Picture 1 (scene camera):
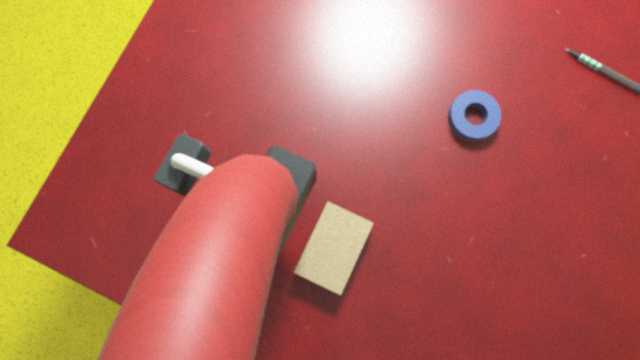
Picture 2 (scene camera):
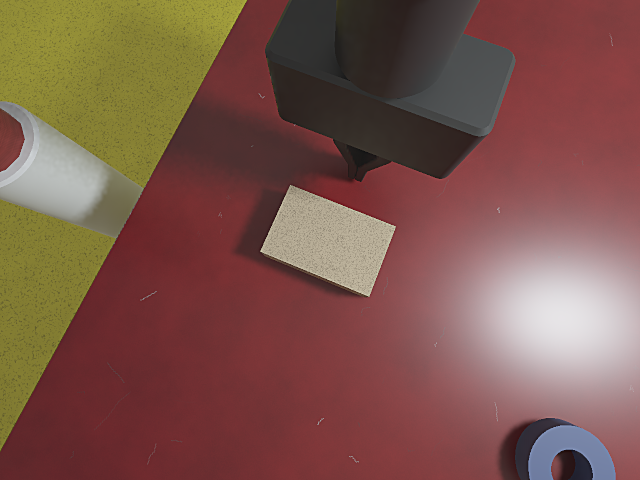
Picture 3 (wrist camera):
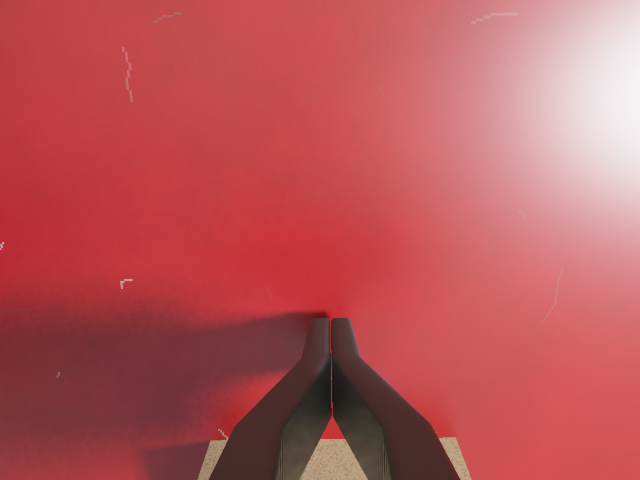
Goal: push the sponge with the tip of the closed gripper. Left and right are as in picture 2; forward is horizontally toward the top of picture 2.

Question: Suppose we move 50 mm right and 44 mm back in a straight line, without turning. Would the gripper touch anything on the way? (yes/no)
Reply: no
